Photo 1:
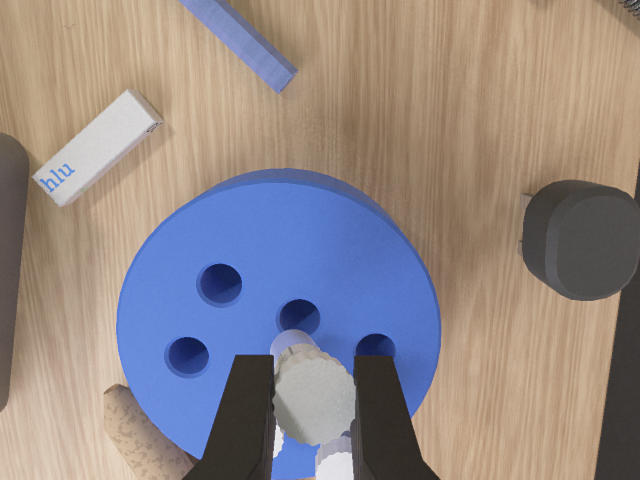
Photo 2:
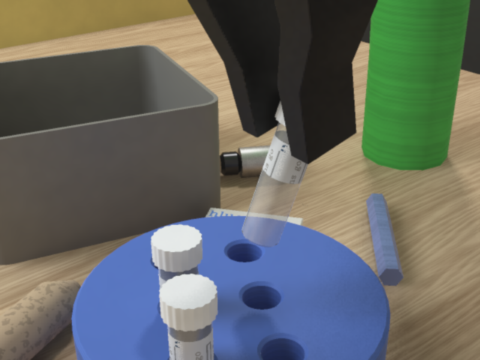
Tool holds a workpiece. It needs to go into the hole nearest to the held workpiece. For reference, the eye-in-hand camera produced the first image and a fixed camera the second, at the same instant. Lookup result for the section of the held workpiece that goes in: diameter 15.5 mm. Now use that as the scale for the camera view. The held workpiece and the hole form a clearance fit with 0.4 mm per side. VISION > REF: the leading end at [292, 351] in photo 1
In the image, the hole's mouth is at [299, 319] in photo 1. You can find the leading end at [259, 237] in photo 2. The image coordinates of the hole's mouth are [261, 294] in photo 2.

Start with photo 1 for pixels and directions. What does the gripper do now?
Swing the workpiece's back end 6° left and 16° to the far side, pivoting on its leading end. Shift the workpiece 1.4 mm right. Then push it straight in.
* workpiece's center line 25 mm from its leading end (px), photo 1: [300, 368]
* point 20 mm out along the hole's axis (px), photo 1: [297, 342]
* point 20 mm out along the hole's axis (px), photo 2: [262, 254]
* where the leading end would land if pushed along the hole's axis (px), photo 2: [259, 293]
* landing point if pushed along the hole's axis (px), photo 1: [296, 320]
